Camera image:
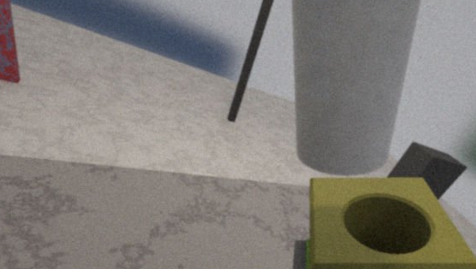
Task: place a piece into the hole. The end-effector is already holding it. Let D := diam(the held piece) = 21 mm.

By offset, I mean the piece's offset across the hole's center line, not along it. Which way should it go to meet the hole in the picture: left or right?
Right
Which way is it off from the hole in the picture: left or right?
Left
